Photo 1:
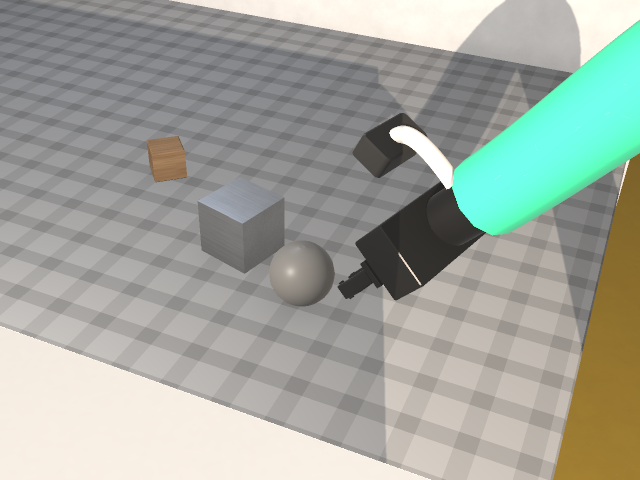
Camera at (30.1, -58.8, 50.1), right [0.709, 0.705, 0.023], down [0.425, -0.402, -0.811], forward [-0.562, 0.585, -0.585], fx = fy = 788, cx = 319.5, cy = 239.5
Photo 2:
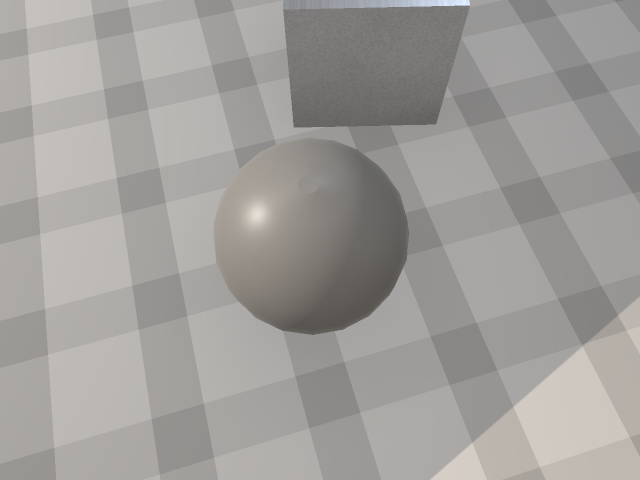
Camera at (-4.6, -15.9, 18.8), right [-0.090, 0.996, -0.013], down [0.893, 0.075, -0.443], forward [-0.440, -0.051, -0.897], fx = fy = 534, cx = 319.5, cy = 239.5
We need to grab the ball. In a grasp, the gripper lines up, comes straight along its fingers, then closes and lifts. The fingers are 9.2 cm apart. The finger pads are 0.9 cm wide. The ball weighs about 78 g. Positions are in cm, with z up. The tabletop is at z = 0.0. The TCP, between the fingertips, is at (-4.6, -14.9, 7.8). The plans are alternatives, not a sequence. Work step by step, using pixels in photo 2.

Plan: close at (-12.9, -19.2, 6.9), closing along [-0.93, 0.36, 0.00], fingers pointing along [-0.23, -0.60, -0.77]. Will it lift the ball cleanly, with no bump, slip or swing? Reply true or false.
Open fingertips: (132, 294) and (306, 39)
Their height above the table: 6.9 cm
Way in: clear.
Between the pads: nothing. They close 0.8 cm to the side of it.
Answer: false

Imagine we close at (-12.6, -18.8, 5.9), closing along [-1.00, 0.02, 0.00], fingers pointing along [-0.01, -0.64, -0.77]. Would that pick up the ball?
Open fingertips: (218, 337) and (273, 60)
Their height above the table: 5.9 cm
Way in: clear.
The fingers overlap it by 0.7 cm from their tips.
They meet a corner or a slope.
That's too steep for friction to hold.
Answer: No.
